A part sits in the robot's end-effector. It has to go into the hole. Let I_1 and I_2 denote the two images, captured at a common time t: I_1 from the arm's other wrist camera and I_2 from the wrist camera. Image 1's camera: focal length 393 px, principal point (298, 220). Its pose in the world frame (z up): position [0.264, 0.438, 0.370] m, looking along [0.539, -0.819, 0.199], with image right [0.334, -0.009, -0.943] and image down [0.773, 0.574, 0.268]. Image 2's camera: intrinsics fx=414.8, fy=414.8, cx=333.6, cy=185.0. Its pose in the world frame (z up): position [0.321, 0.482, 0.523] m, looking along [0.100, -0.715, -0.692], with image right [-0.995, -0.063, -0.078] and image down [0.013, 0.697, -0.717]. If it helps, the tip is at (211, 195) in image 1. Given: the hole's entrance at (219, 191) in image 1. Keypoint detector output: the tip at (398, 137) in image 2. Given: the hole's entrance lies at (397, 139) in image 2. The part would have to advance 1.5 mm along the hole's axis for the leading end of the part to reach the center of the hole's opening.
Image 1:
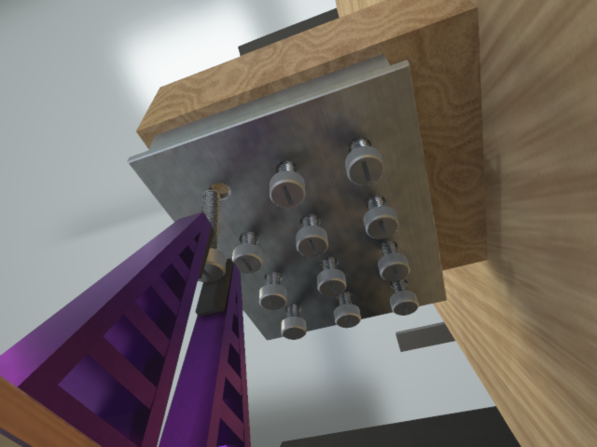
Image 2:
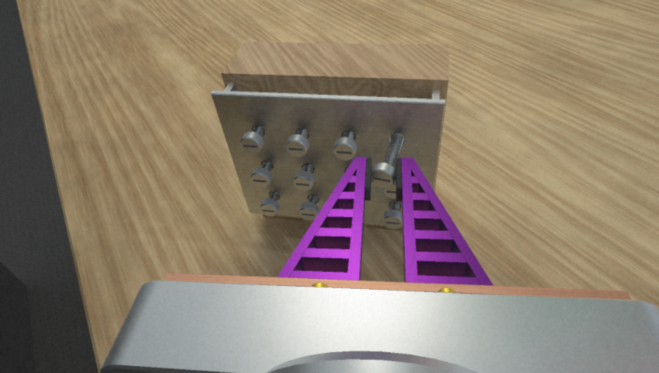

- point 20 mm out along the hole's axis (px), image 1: (210, 240)
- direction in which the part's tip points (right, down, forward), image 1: [-0.09, -0.77, 0.64]
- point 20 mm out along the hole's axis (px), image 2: (392, 170)
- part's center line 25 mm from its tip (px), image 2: (383, 176)
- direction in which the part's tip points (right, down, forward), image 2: [0.34, -0.67, 0.66]
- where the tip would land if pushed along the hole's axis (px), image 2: (398, 135)
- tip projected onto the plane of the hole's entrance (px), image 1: (212, 192)
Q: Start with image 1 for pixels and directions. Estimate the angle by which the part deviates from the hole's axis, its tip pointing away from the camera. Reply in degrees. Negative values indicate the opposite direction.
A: -7
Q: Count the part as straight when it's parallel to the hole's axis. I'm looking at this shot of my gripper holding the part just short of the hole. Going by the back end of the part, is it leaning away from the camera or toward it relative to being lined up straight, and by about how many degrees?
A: Away from the camera, 7°
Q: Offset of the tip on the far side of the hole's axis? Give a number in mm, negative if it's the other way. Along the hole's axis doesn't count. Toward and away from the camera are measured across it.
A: +0.6
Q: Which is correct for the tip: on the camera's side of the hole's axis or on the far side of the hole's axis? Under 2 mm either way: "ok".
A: ok
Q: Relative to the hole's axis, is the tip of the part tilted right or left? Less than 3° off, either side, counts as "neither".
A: left
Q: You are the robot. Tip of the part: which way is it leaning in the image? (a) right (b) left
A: b
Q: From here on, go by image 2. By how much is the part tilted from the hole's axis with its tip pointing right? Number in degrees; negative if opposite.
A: +8
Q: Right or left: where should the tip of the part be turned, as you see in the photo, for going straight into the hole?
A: left
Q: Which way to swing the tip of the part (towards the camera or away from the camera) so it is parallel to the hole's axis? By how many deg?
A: away, 1°
